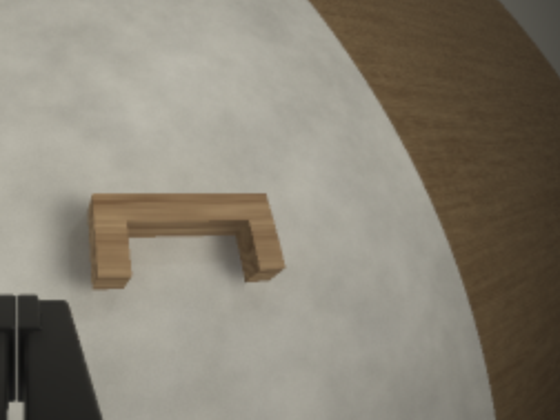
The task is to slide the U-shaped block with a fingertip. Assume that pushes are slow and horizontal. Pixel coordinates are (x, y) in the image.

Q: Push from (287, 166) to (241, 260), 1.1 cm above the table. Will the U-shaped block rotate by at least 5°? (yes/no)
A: yes
